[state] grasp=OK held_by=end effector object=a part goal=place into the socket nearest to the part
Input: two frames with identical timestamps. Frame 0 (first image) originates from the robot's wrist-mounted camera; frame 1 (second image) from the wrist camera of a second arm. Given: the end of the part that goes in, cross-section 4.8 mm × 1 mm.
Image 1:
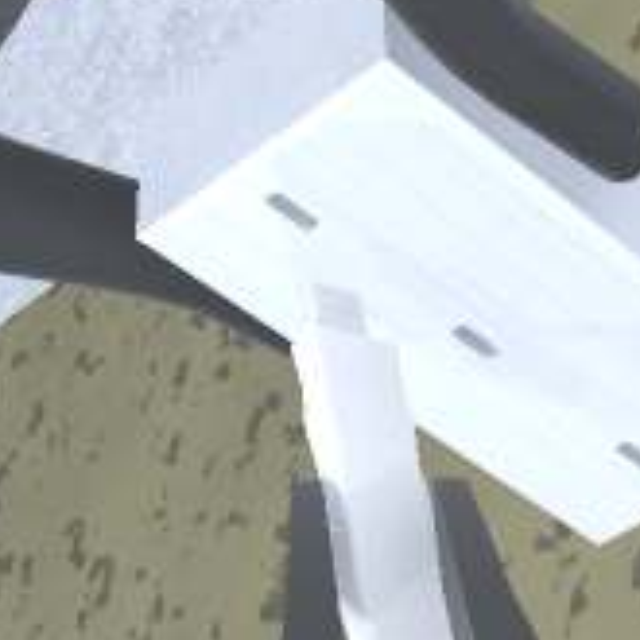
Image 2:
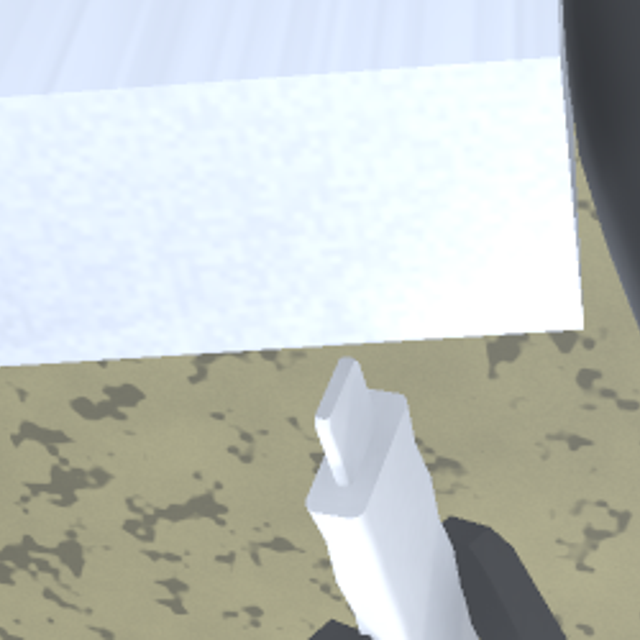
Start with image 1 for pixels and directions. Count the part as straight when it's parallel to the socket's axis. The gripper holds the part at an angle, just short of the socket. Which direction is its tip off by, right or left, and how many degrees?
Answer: Left, 8 degrees
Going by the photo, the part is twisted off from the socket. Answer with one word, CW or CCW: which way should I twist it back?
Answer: CW
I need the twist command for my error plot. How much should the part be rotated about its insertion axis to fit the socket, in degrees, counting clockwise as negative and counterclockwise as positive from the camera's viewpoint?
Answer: -17°
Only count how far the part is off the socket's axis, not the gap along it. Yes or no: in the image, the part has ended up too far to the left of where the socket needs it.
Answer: No
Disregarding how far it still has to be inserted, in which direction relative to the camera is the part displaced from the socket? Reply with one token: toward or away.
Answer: toward
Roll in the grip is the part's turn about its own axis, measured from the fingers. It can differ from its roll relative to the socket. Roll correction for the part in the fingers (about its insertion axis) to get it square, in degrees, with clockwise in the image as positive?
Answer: -28°
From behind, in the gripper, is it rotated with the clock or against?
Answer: with
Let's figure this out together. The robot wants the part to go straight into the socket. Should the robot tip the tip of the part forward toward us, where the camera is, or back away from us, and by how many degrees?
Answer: Back away from us, 3 degrees.
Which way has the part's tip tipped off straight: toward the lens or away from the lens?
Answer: Toward the lens, by 3°.
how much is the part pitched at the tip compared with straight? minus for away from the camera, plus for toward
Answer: +3°
